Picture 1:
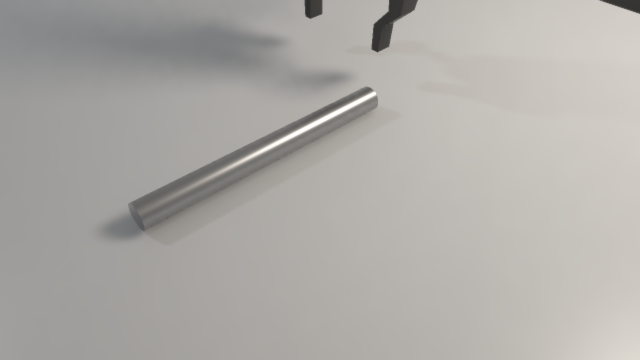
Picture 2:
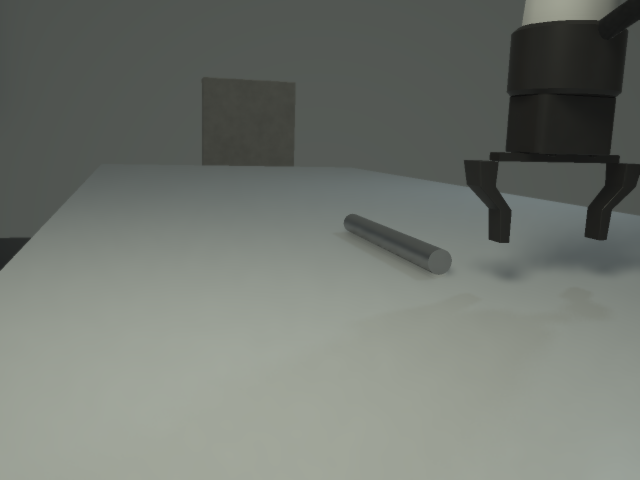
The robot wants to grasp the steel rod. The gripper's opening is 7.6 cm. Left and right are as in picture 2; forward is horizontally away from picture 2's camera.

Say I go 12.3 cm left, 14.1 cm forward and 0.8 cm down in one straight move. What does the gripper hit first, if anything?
Nothing
